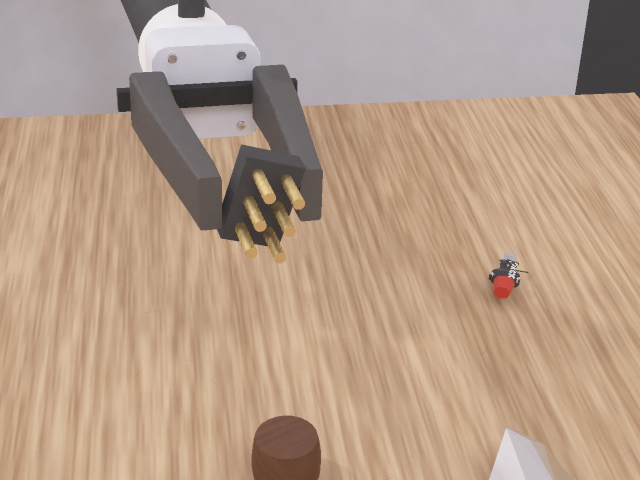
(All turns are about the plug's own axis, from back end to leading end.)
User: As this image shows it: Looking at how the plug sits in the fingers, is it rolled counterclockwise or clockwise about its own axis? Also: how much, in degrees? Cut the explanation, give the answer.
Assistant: 17° clockwise
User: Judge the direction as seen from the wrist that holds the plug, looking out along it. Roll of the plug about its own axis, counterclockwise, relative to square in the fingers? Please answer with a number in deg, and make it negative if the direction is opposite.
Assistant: 17
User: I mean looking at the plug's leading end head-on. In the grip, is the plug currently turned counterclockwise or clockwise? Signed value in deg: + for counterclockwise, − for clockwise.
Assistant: -17
